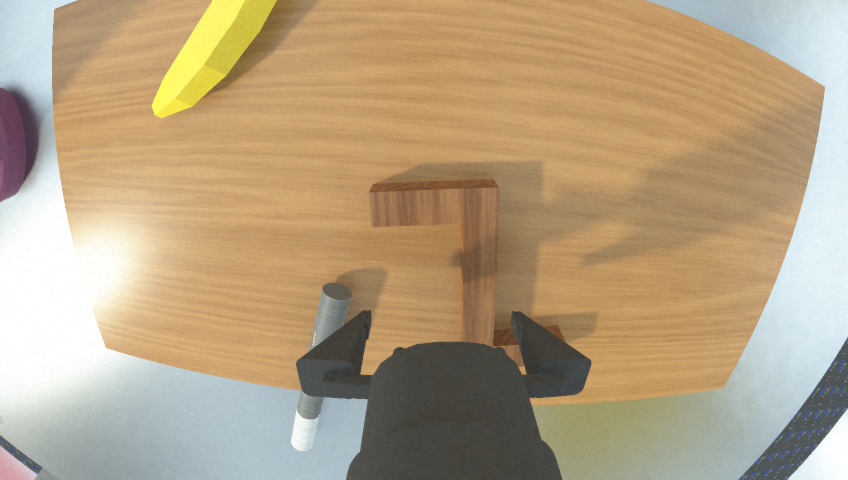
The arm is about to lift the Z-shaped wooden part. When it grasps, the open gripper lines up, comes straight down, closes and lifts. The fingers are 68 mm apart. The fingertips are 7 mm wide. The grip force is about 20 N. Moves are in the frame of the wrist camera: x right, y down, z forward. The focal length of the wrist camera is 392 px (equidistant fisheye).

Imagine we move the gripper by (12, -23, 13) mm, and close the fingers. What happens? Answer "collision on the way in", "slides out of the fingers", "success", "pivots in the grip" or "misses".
success
